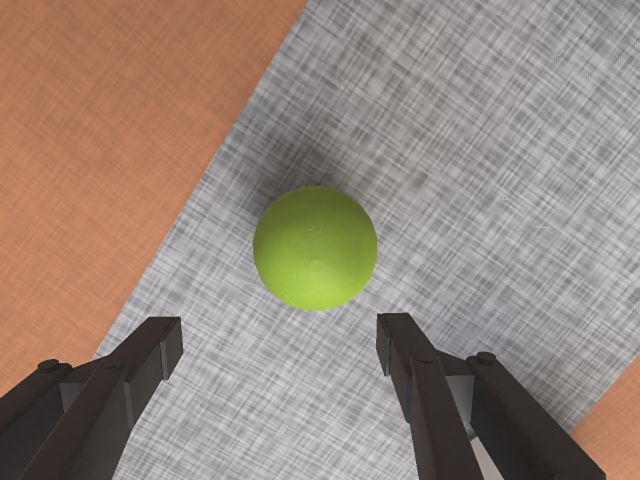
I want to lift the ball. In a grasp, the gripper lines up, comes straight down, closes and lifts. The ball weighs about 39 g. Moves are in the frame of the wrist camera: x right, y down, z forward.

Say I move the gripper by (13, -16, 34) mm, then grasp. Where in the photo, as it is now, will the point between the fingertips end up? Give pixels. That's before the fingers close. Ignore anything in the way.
(319, 275)

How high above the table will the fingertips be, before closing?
29 mm

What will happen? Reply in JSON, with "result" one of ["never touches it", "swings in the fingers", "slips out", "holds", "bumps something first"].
{"result": "holds"}
